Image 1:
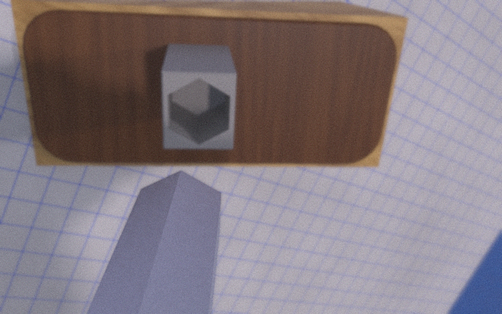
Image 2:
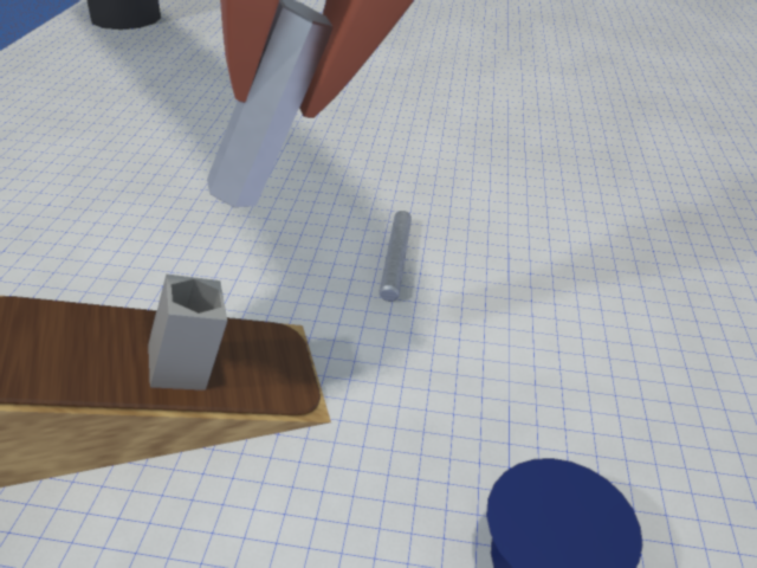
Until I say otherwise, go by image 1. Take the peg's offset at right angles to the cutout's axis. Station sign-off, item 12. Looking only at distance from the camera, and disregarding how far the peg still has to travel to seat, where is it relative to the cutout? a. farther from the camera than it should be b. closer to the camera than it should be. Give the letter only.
a
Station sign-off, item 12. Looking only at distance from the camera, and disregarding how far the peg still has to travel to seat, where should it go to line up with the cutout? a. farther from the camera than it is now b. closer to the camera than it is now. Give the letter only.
b
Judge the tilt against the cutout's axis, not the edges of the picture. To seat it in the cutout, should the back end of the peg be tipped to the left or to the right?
right
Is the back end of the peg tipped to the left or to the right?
left
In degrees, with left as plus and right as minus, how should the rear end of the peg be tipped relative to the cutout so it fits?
-6°
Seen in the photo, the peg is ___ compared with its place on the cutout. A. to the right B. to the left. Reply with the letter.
B
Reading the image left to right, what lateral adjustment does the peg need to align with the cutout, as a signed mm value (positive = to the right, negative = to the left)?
+3 mm
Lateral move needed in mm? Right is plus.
3 mm
